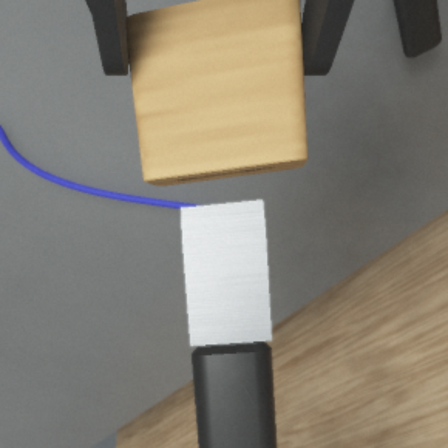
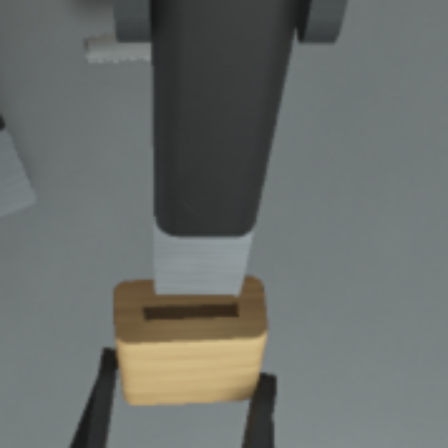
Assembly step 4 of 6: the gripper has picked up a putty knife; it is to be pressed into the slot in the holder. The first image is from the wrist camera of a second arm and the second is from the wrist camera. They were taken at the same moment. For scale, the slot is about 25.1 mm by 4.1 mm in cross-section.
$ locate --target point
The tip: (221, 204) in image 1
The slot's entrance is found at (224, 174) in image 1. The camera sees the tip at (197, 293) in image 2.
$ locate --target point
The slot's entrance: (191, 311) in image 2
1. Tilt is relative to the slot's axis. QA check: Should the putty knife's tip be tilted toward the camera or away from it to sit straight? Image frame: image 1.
The tip should be tilted 6° toward the camera.
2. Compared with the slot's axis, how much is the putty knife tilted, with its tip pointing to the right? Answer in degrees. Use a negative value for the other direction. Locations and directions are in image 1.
1
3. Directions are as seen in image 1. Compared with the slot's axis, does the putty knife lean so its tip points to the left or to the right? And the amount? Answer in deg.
1° right
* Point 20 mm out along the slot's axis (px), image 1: (231, 252)
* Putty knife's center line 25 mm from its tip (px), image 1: (227, 299)
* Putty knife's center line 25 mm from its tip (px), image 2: (202, 242)
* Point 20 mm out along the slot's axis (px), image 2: (192, 266)
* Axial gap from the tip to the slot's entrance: 7 mm
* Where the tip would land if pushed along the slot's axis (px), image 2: (196, 309)
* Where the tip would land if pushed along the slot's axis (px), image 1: (218, 175)
